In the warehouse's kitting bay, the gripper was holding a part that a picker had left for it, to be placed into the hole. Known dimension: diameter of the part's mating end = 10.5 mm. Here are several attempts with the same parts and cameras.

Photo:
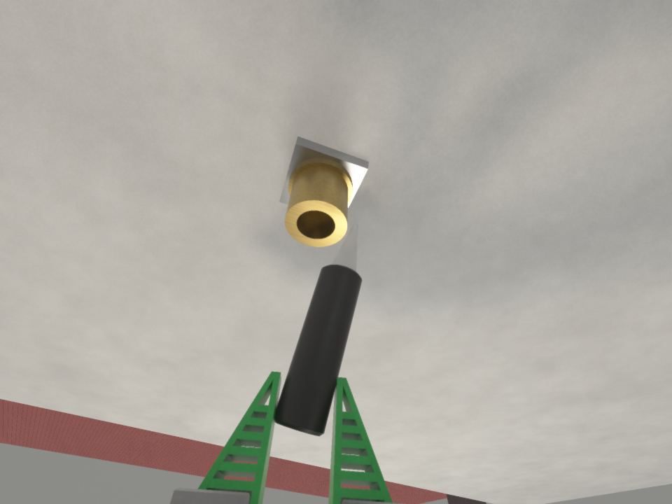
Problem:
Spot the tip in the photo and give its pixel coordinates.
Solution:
[355, 225]

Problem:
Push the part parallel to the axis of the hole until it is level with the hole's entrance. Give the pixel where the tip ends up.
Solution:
[355, 221]

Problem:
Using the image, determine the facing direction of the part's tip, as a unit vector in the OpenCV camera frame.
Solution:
[0.26, -0.85, 0.45]

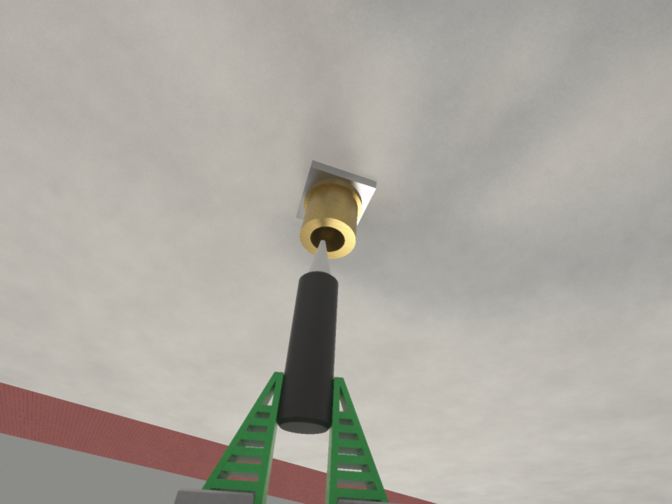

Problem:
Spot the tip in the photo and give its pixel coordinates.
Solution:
[322, 241]

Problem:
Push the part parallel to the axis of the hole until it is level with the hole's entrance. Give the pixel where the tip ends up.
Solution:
[324, 234]

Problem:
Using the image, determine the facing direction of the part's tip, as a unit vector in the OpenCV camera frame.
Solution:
[0.05, -0.75, 0.66]

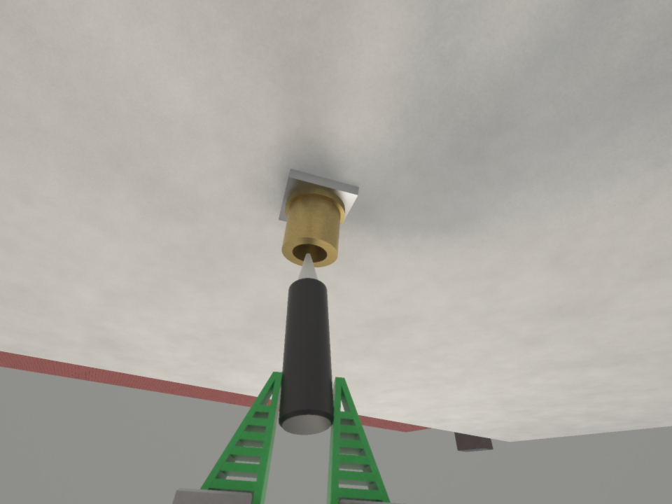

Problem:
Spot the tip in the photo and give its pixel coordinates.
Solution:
[308, 255]

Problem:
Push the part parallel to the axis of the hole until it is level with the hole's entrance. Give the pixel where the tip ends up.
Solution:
[308, 254]

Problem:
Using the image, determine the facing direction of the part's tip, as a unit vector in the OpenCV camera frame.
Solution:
[-0.06, -0.65, 0.76]
